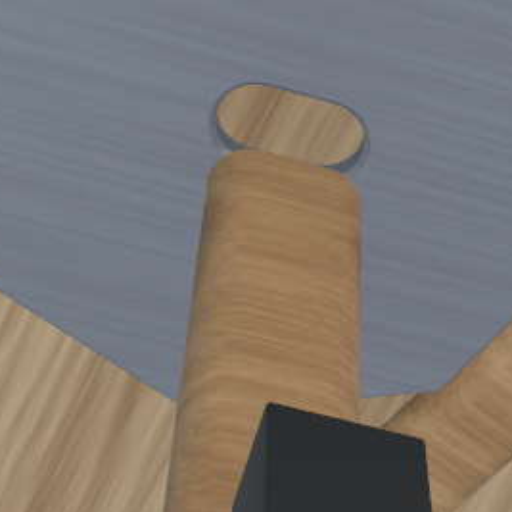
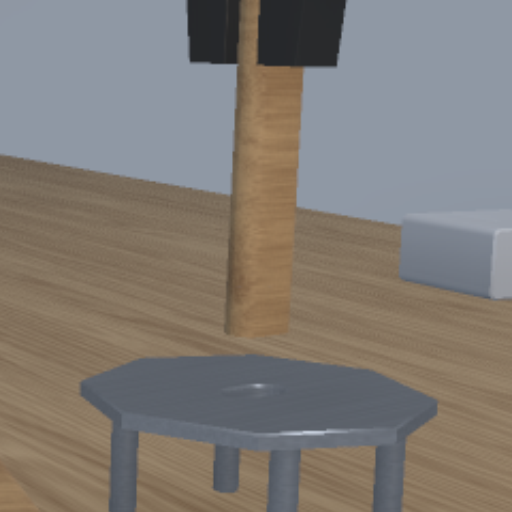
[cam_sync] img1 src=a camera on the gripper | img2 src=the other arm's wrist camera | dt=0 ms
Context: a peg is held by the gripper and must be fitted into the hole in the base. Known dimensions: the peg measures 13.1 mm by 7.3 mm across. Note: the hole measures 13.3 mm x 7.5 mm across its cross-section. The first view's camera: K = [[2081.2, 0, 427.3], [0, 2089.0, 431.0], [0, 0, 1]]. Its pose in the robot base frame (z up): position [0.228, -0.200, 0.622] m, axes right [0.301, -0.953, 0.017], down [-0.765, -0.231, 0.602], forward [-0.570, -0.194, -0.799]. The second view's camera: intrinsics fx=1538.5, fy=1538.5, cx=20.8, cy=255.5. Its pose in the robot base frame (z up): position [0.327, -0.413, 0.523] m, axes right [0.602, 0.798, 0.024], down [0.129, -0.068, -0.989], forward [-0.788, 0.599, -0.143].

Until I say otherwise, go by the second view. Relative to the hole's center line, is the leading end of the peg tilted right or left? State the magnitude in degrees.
left, 0.4°
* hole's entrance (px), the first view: (289, 134)
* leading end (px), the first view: (284, 196)
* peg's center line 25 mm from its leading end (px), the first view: (271, 368)
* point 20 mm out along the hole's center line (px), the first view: (280, 257)
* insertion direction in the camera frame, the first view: [-0.02, -0.60, 0.80]
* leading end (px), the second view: (256, 331)
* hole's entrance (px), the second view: (253, 390)
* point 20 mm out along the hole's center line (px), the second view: (258, 279)
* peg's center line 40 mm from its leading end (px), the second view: (268, 104)
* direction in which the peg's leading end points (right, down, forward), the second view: [-0.03, 0.99, 0.15]
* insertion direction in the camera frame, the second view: [-0.02, 0.99, 0.14]
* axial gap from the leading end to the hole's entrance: 10.7 mm
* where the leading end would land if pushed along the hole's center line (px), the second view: (253, 390)
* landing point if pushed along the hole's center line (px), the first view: (289, 134)
